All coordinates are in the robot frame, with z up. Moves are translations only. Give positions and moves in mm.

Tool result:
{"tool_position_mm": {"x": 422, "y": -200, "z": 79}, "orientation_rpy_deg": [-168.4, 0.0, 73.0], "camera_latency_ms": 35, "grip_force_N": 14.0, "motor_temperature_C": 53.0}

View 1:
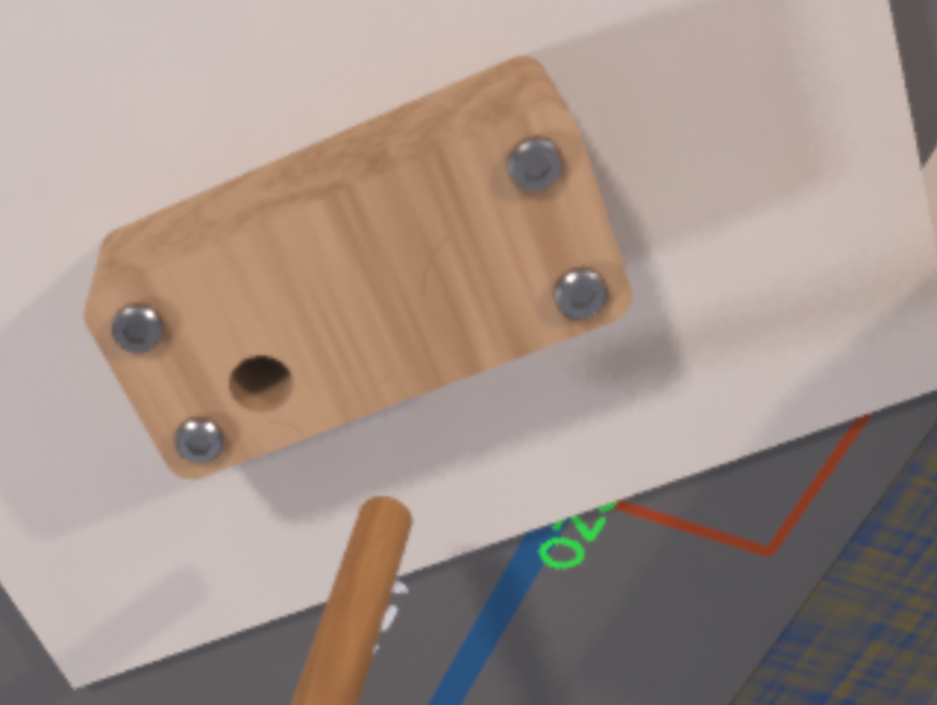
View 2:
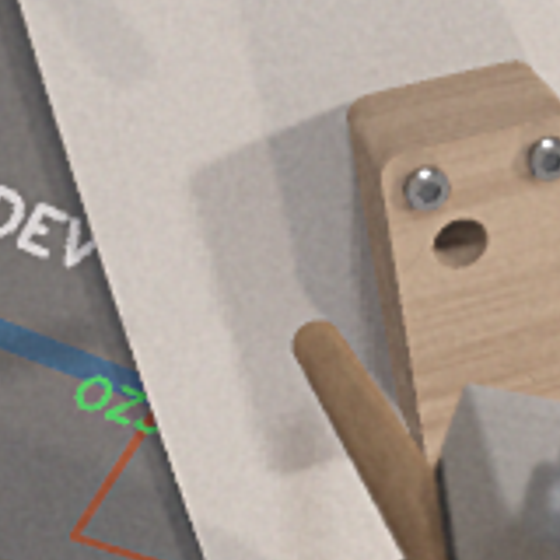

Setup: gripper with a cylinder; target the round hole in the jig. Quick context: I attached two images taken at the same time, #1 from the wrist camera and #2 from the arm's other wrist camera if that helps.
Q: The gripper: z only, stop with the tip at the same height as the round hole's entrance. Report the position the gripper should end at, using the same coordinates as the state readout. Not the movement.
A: {"x": 422, "y": -200, "z": 76}
